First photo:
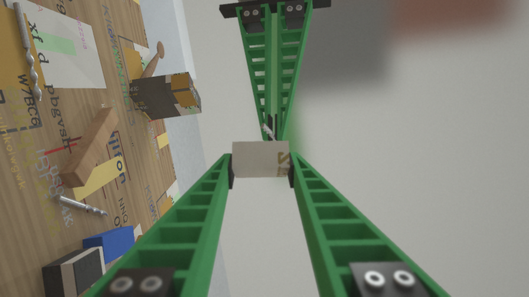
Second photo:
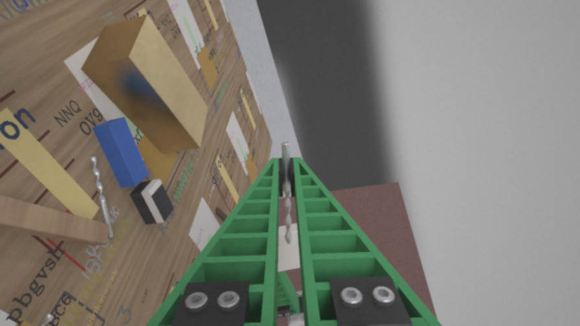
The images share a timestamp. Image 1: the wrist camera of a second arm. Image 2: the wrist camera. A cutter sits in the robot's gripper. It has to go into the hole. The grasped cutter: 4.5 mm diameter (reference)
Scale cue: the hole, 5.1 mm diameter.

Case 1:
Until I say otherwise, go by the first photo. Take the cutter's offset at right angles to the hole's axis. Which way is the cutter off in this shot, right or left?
It's off to the right.
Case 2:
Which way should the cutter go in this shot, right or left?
It should go left.
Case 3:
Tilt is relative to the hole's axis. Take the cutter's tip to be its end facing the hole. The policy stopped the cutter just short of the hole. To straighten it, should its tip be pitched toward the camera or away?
Its tip should be pitched away from the camera.
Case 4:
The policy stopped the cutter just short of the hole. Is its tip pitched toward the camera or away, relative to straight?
Its tip is pitched toward the camera.
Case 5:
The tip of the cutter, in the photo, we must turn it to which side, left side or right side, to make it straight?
right
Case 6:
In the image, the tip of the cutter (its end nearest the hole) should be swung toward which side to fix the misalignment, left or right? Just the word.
right
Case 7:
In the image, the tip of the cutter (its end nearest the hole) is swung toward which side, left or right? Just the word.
left
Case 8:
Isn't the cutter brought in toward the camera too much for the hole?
No
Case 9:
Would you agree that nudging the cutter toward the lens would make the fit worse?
No
